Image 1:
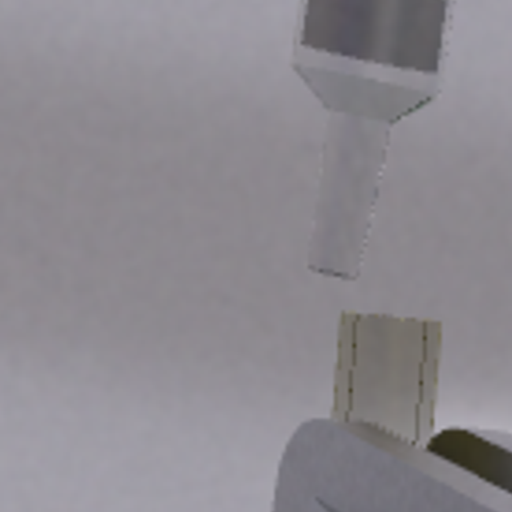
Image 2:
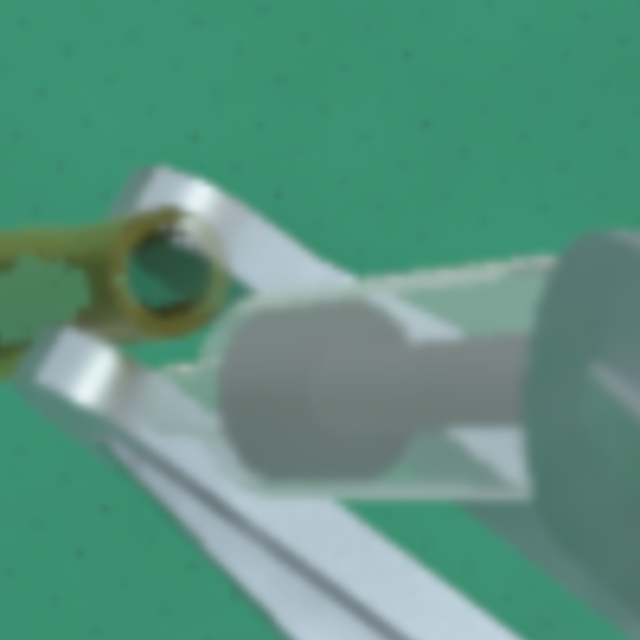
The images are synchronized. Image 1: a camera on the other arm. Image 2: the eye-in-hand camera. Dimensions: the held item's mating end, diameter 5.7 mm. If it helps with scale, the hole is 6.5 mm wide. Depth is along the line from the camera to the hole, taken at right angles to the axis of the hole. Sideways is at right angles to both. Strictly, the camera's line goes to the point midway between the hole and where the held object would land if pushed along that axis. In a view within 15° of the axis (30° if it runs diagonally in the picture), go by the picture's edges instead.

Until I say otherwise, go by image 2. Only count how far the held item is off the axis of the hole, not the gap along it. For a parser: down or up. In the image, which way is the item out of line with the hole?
down
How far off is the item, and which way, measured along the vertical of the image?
8.9 mm toward the bottom
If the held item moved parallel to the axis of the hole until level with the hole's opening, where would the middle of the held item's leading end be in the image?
x=152, y=403
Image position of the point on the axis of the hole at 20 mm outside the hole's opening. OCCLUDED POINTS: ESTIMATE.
x=269, y=251
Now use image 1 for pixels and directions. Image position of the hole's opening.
x=391, y=316
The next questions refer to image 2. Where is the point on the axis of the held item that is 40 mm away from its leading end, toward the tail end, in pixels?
x=483, y=382
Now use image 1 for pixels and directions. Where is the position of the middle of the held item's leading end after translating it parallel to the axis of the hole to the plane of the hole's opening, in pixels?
x=329, y=312
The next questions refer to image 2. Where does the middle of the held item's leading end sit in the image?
x=167, y=402
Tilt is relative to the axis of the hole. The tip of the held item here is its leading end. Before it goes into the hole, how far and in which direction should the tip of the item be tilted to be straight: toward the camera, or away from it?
9° away from the camera
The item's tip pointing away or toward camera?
toward
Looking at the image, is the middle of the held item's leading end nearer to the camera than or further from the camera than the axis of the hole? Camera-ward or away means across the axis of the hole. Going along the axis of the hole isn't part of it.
Nearer
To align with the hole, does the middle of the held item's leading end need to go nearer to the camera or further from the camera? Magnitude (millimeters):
Further, 2.5 mm
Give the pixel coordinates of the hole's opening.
x=170, y=272
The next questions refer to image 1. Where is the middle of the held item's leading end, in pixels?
x=331, y=273
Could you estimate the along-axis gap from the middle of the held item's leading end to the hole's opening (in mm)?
3.2 mm
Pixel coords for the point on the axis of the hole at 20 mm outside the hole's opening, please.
x=403, y=83
